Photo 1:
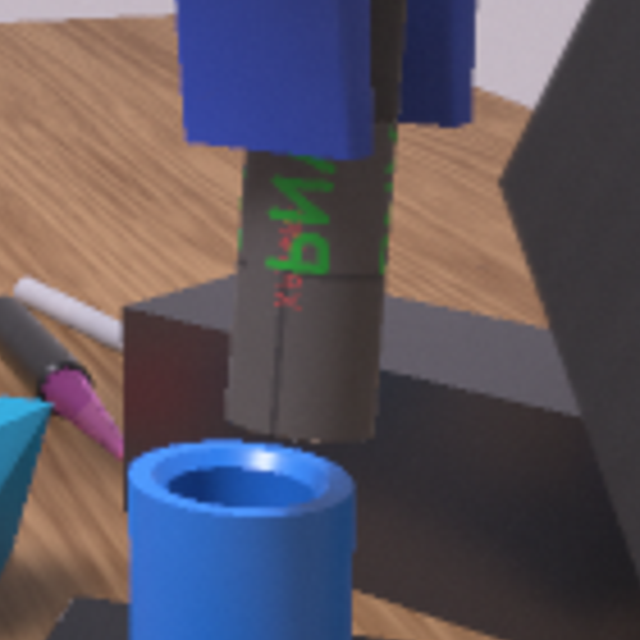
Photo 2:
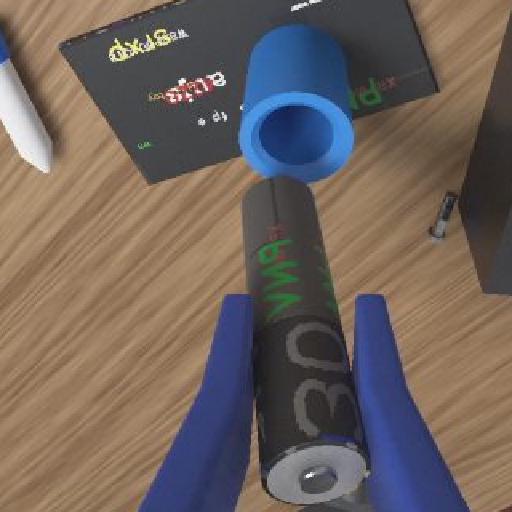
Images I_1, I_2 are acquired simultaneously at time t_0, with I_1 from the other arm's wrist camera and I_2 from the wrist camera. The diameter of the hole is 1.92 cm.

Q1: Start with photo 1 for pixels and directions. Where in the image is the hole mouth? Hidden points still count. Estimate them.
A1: (239, 477)

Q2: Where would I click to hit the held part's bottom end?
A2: (299, 427)

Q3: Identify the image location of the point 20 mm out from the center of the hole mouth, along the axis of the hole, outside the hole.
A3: (239, 333)

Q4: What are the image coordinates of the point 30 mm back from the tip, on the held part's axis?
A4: (316, 196)

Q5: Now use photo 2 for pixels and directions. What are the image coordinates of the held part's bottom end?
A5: (277, 203)

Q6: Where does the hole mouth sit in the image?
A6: (296, 140)

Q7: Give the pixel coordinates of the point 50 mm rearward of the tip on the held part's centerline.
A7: (304, 390)

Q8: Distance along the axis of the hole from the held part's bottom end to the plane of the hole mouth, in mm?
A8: 11 mm

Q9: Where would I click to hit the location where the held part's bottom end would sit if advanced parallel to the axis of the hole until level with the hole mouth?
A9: (279, 175)

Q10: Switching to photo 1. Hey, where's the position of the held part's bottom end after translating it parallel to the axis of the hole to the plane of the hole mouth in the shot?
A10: (298, 506)

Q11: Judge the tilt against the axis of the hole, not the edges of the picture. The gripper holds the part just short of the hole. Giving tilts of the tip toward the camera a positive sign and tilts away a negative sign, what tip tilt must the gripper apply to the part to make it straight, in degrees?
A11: -7°

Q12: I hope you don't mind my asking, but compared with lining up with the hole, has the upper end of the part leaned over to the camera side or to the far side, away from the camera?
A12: Far side

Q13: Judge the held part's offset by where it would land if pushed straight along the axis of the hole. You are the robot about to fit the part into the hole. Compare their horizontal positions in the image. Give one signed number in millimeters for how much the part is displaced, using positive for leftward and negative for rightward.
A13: -7 mm

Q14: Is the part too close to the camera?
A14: Yes.

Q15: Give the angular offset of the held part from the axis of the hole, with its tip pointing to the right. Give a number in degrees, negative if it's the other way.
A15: -4

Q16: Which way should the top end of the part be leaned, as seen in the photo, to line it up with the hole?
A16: Left
